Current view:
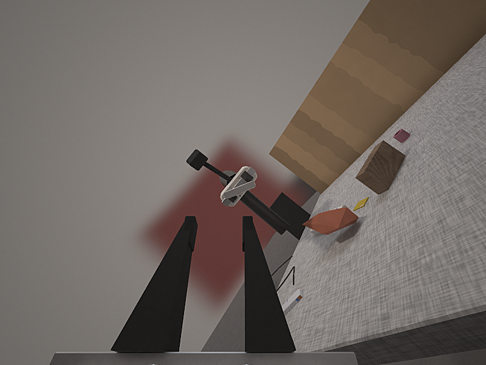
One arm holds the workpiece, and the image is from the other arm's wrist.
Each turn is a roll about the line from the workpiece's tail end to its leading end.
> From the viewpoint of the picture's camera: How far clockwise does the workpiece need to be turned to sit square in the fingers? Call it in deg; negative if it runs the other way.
-28
